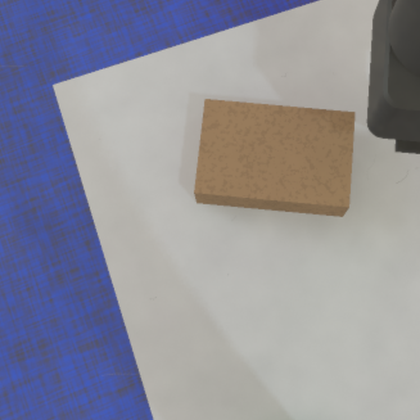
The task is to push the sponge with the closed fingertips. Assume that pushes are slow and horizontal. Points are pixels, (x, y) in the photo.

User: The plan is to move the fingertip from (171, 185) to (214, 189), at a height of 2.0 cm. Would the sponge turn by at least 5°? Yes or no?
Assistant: Yes
